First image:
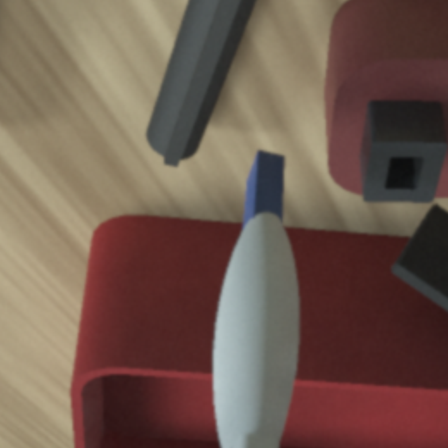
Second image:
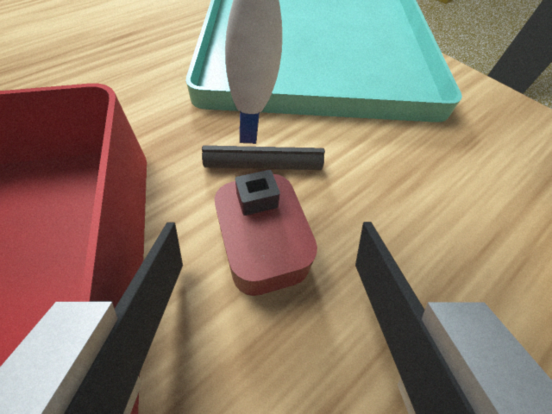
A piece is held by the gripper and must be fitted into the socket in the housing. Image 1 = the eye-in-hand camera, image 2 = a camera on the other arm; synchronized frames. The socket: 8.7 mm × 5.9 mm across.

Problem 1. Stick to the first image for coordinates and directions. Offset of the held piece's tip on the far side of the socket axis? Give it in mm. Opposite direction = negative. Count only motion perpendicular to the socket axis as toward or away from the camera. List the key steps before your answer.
The first image: tip at (265, 167), socket at (403, 173)
The second image: tip at (247, 140), socket at (257, 185)
Let g be the gap along the axis, d the offset away from the first image's camera, and s the offset to the right in the first image
s ≈ -24.0 mm
In the first image it looks -4.1 mm out along the axis: 0.75 g + 0.66 d + 0.06 s = -4.1
In the second image it looks -4.3 mm across the axis (right is positive): -0.92 d + 0.39 s = -4.3
Solving: g = 1.3 mm, d = -5.5 mm
So: -5.5

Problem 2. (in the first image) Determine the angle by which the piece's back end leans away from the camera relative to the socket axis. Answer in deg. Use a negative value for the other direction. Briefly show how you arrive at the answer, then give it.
If it were straight, the piece would be seen about 48° from end-on
It's seen about 43° from end-on
Its back end leans 48 - 43 = 5° nearer to the camera, so its tip points further from the camera
So: -5

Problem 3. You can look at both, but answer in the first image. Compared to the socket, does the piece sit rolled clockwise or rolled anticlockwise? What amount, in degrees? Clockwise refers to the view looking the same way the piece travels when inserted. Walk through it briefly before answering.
Across its tip, its midline runs from (252, 164) to (279, 170)
Matched to the socket, that would run from (251, 166) to (279, 167)
So it's rolled about 14° clockwise
So: 14° clockwise

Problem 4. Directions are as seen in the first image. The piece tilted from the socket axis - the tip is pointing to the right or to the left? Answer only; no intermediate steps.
Right
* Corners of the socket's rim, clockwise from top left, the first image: (390, 156), (424, 157), (416, 190), (383, 189)
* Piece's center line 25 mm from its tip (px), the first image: (259, 275)
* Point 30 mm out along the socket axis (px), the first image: (419, 315)
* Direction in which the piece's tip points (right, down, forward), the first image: [0.05, -0.75, 0.65]
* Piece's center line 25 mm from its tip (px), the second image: (251, 88)
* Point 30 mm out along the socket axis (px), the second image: (257, 128)
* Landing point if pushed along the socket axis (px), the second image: (247, 142)
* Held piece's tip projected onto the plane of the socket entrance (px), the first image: (265, 161)
